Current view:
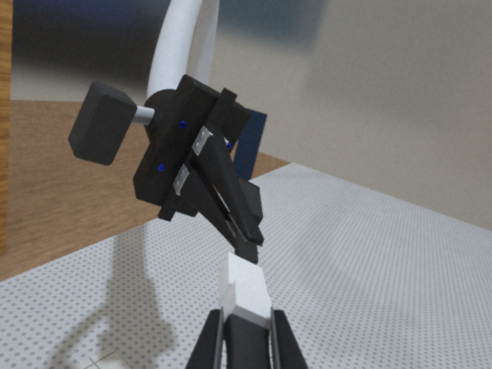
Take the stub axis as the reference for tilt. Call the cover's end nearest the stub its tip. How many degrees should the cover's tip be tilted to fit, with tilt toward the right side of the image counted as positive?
3°

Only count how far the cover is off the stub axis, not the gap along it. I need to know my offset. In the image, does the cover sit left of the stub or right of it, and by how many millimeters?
Left of it, 2 mm

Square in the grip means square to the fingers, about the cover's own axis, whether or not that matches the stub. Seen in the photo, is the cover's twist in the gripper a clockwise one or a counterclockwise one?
It's a clockwise twist.

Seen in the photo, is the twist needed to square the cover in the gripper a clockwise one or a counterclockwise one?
It's a counterclockwise twist.

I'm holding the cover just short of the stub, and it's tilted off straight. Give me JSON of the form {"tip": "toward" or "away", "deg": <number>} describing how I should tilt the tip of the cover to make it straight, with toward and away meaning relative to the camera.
{"tip": "toward", "deg": 2}

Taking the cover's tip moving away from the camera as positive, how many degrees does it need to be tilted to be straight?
-2°

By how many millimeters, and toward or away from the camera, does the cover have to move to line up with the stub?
1 mm away from the camera.

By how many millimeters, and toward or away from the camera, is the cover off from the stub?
1 mm toward the camera.

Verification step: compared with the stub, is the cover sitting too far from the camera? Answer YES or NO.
NO
